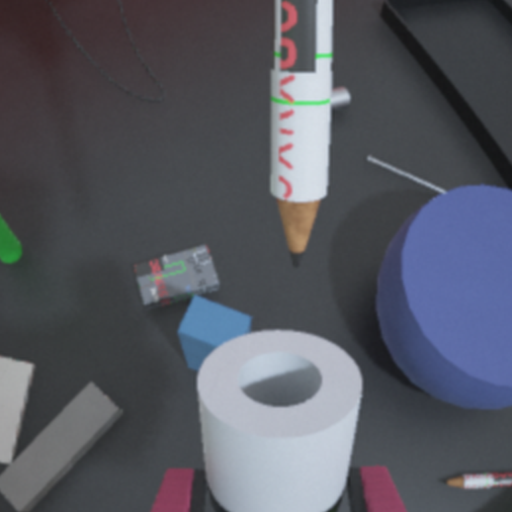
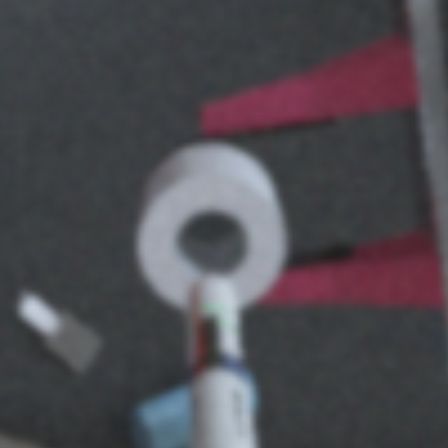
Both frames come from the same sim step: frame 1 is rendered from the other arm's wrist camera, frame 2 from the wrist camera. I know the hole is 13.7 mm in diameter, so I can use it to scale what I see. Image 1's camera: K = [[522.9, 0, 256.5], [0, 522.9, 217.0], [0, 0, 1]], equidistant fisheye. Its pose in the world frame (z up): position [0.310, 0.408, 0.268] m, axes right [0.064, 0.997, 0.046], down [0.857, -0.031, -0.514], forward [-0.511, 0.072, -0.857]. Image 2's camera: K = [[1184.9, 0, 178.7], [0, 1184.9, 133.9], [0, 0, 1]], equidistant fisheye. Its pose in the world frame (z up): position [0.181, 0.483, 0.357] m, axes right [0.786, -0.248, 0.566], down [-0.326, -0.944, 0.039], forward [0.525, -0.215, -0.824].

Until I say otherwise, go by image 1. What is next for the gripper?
It's lined up and straight, so guide it straight in.
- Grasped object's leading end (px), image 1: (296, 266)
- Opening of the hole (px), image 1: (280, 378)
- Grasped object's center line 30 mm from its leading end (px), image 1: (302, 51)
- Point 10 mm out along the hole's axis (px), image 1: (281, 328)
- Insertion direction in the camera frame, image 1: [0.00, 0.92, 0.40]
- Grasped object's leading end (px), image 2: (208, 273)
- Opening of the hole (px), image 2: (212, 245)
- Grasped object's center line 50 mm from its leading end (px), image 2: (218, 406)
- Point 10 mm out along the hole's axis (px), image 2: (213, 263)
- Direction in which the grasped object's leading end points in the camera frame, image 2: [0.00, -0.22, 0.98]
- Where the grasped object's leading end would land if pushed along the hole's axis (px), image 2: (205, 236)
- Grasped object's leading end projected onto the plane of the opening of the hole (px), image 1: (291, 374)

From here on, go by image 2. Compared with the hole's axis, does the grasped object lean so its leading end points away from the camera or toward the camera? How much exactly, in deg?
0°
